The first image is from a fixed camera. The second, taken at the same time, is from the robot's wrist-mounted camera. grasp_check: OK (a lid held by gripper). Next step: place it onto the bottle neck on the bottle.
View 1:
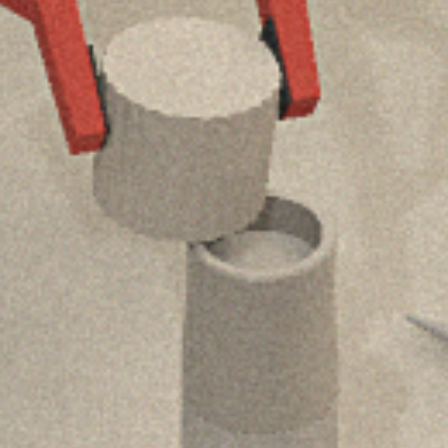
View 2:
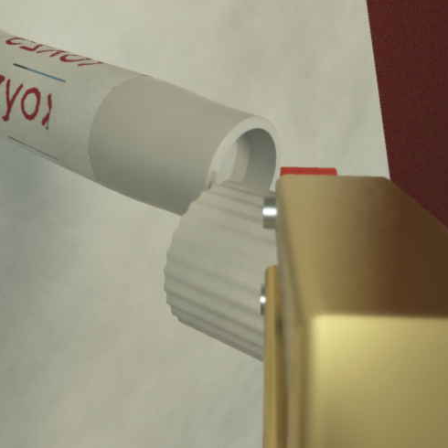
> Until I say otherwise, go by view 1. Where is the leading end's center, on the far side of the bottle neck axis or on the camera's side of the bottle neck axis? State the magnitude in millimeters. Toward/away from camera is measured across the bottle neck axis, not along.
far side, 10.8 mm
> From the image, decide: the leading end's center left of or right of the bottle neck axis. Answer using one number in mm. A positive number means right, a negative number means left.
-16.9
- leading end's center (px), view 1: [178, 190]
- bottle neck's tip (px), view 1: [261, 232]
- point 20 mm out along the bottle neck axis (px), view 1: [262, 150]
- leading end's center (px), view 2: [217, 253]
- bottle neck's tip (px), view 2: [246, 177]
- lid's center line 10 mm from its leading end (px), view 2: [250, 266]
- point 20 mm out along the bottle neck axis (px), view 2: [316, 204]
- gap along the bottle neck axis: 2.7 mm
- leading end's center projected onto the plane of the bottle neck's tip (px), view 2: [208, 249]
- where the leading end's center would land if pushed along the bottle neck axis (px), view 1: [178, 201]
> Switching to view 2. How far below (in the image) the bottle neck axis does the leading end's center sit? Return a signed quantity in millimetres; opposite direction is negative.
19.8
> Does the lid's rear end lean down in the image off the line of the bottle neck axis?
no
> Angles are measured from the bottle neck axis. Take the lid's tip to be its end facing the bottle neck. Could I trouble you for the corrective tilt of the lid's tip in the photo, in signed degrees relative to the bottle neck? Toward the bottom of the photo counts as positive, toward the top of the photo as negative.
-5°
